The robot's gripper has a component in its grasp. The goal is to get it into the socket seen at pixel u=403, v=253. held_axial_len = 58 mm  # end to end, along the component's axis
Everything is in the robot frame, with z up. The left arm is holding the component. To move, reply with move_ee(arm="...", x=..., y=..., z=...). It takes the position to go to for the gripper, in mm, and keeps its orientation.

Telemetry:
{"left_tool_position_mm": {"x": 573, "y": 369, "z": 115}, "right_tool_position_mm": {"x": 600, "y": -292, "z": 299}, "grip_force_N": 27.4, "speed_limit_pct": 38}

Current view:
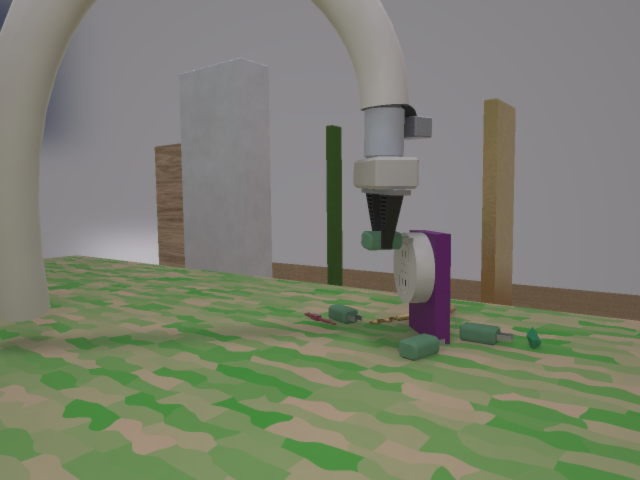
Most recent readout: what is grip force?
27.4 N

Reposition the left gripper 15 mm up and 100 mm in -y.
move_ee(arm="left", x=573, y=269, z=130)
